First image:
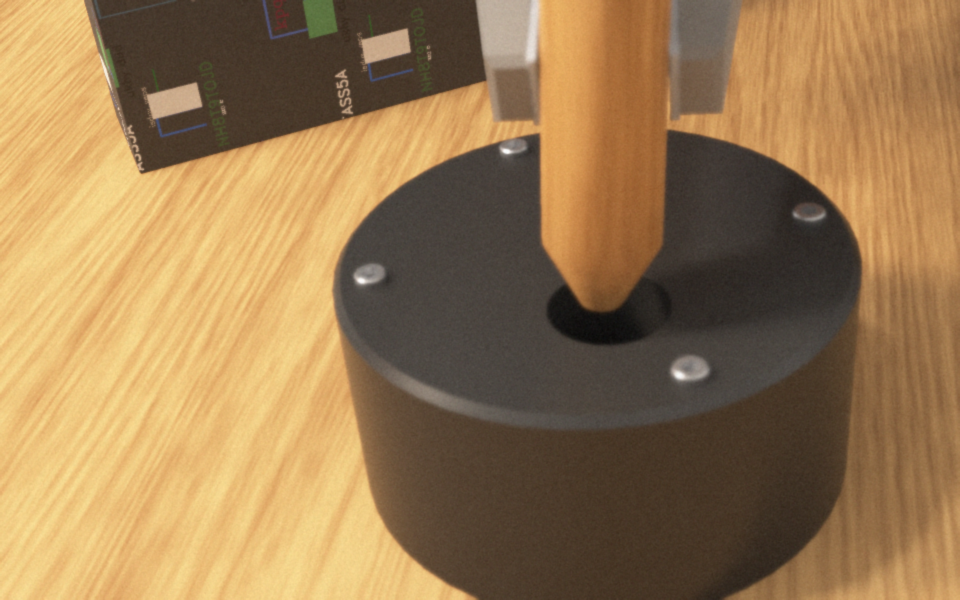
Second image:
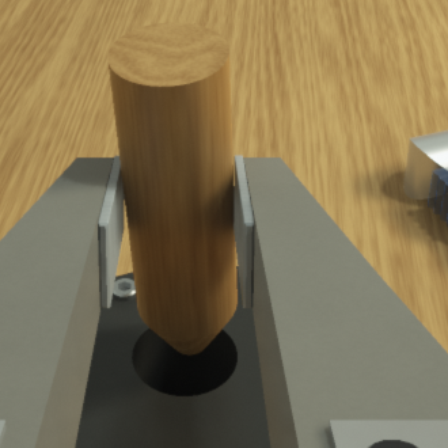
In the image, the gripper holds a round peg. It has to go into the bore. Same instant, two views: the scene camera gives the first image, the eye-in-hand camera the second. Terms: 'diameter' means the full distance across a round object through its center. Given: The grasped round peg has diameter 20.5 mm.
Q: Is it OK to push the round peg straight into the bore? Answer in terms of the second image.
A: No. Tilt the round peg's top 3 degrees right and 4 degrees to the far side, pivoting on its bottom. Move the round peg 1.2 mm left and 1.5 mm to the near side. Then slide it straight in.
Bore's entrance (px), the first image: (608,307)
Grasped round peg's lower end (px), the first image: (601,300)
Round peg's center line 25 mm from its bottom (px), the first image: (603,172)
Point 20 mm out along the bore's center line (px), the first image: (604,212)
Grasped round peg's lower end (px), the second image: (190,340)
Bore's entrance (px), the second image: (184,355)
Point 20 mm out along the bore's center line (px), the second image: (184,282)
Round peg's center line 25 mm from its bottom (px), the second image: (183,254)
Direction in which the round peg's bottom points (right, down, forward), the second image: [0.05, 0.83, 0.55]
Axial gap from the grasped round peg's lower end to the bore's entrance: 2.7 mm
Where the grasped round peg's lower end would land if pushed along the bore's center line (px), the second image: (190,349)
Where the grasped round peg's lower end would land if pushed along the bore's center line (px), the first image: (602,312)
